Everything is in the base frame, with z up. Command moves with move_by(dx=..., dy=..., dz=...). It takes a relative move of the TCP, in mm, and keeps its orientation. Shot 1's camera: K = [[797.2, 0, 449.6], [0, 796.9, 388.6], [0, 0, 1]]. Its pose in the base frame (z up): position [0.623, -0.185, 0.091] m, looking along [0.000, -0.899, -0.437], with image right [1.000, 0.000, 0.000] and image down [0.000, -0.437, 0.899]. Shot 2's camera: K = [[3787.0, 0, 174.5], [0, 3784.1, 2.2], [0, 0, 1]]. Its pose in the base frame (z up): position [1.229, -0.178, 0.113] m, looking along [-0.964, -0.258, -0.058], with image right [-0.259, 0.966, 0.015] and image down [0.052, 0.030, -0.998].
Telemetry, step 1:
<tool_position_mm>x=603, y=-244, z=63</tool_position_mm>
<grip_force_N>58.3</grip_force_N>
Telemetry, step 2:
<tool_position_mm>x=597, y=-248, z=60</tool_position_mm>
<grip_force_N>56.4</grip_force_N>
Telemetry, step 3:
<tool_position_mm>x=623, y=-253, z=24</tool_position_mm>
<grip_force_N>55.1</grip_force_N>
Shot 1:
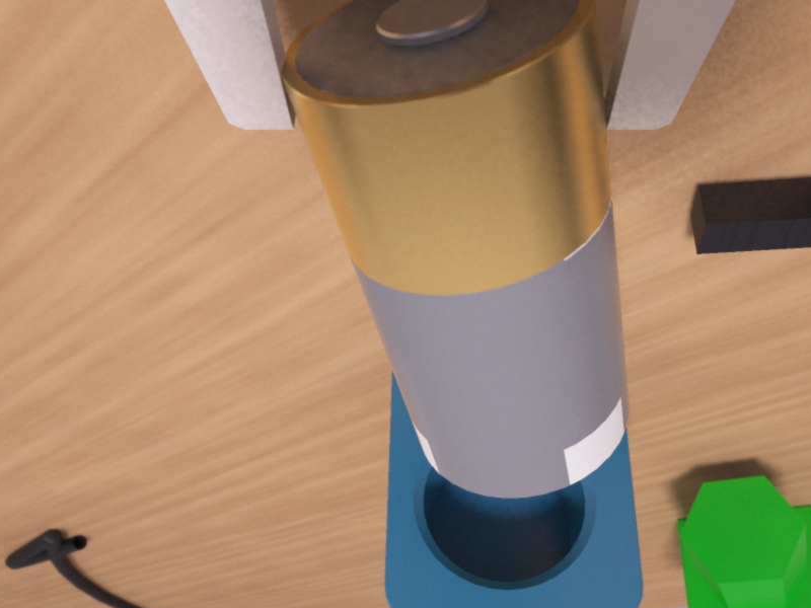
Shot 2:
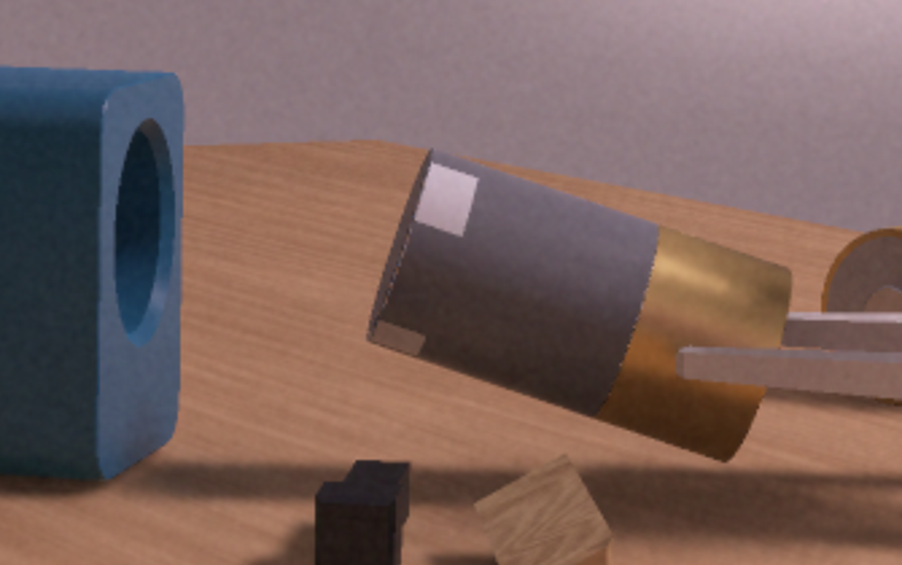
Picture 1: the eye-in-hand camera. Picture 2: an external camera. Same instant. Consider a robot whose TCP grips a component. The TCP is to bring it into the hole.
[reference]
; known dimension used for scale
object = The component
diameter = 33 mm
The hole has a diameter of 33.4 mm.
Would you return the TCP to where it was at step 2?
move_by(dx=-26, dy=5, dz=36)
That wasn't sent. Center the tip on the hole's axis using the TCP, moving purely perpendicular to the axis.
move_by(dx=0, dy=0, dz=0)
